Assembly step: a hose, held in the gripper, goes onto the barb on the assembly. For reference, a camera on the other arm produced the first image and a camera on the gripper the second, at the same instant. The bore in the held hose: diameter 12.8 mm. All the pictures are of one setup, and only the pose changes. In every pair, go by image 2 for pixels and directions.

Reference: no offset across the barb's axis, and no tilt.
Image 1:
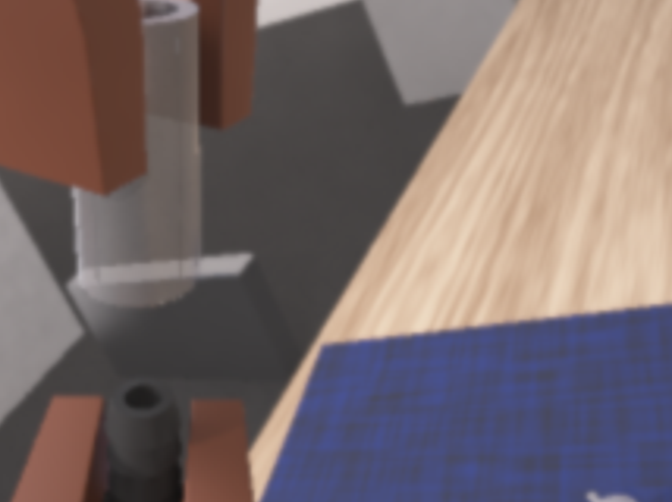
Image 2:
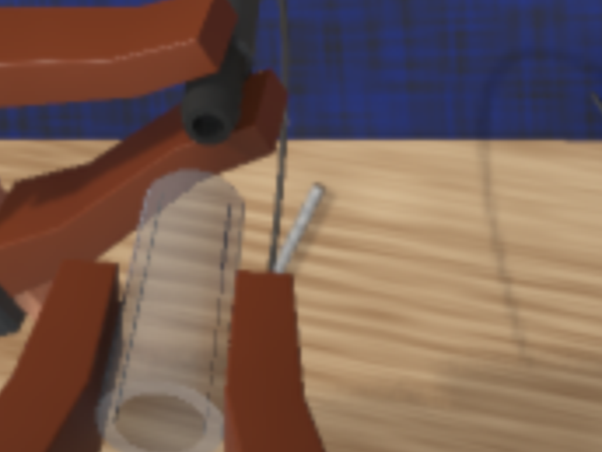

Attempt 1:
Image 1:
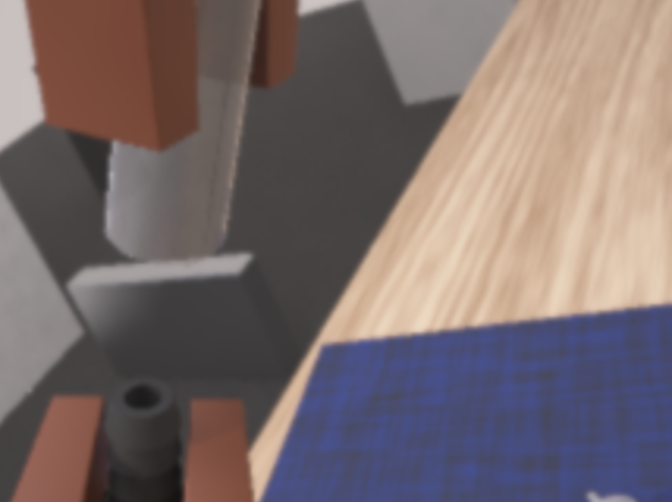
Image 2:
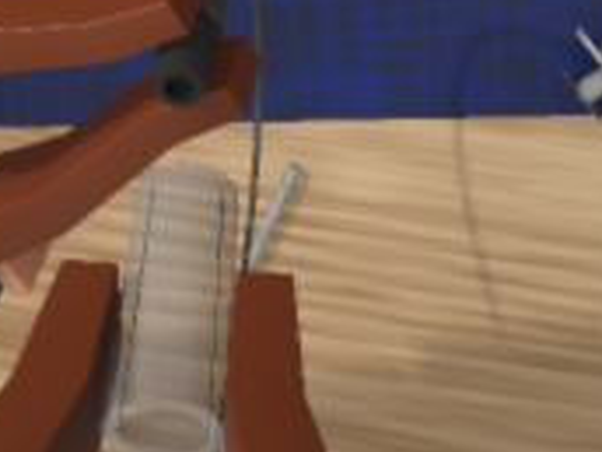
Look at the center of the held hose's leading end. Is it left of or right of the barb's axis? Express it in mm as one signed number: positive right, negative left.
+4.5

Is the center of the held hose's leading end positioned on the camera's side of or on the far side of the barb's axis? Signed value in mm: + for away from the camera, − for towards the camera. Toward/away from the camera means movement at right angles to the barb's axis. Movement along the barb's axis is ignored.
+1.2
